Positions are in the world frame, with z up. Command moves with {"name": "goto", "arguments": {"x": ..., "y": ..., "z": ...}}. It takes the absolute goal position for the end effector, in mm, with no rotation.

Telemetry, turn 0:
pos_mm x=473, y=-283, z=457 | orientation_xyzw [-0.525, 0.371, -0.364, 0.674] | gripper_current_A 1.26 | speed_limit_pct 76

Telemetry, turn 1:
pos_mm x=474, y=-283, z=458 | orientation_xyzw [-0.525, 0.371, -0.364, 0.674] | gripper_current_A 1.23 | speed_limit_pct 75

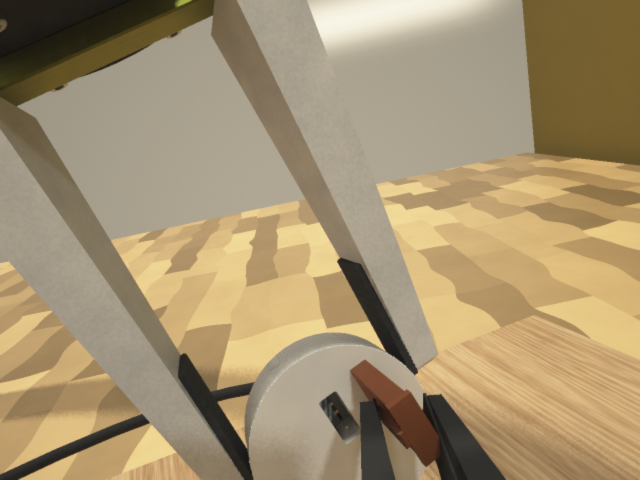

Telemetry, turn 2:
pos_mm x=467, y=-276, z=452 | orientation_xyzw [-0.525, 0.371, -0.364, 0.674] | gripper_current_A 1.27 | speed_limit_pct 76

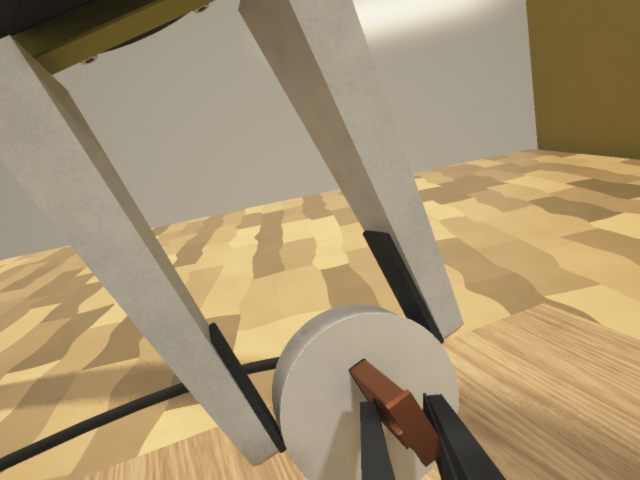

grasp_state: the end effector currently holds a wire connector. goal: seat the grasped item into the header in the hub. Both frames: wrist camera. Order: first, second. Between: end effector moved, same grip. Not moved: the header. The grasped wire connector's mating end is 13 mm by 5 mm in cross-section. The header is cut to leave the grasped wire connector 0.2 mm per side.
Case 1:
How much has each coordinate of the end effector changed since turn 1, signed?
x=-7, y=7, z=-6
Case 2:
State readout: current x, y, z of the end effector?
x=467, y=-276, z=452
